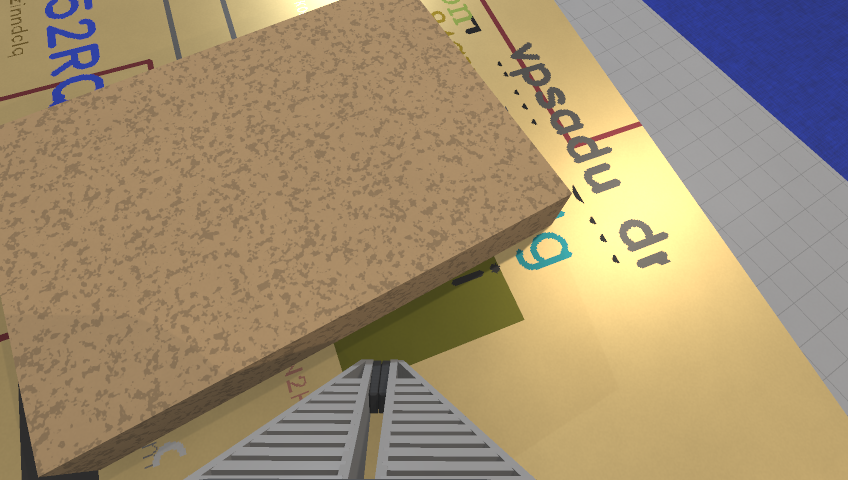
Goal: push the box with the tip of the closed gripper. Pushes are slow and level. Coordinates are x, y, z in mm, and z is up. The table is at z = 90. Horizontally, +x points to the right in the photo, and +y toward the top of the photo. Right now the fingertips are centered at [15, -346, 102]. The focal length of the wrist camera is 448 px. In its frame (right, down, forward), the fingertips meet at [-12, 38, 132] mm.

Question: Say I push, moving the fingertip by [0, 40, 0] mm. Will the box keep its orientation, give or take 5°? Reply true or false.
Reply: false

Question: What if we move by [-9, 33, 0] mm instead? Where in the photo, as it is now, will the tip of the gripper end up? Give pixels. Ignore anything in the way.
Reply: [358, 263]

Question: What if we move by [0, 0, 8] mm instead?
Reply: [380, 365]
